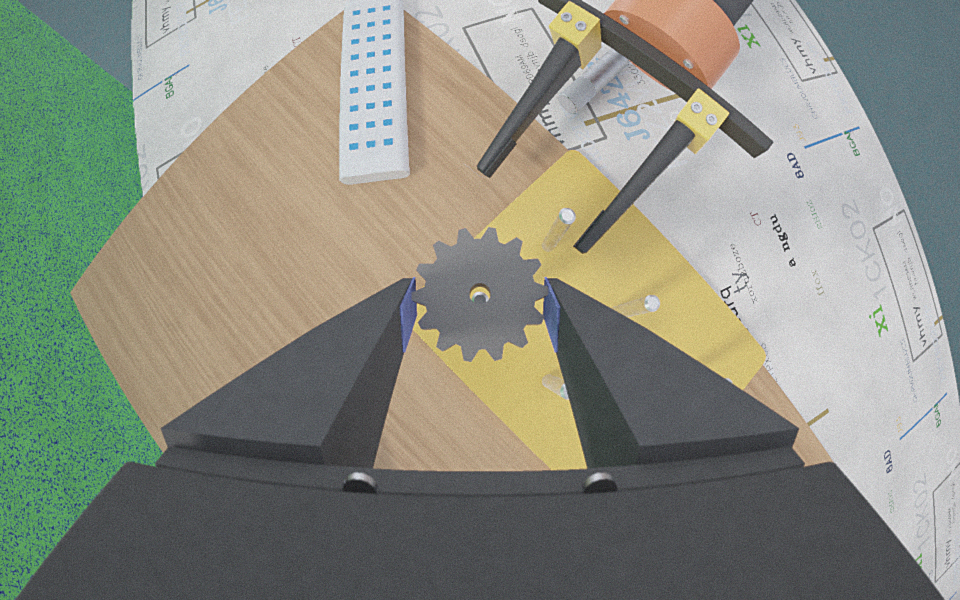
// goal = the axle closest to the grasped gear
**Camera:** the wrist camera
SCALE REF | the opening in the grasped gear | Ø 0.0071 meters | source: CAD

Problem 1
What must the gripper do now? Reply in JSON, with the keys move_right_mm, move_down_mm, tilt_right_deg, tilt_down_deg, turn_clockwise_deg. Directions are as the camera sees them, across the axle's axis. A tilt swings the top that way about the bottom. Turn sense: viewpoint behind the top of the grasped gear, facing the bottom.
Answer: {"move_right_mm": 0.0, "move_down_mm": 0.1, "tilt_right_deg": 0, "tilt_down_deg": 0, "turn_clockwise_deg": 0}
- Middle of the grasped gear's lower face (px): (479, 296)
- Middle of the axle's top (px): (480, 300)
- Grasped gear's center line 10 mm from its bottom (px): (479, 293)
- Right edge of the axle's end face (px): (486, 300)
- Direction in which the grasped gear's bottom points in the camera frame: [0.00, 0.10, 1.00]
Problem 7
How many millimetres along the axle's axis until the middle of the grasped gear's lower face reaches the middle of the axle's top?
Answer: Unclear when looking along the axis: probably 0 to 14 mm. A side view would help.
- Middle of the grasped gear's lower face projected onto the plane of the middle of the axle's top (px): (480, 300)
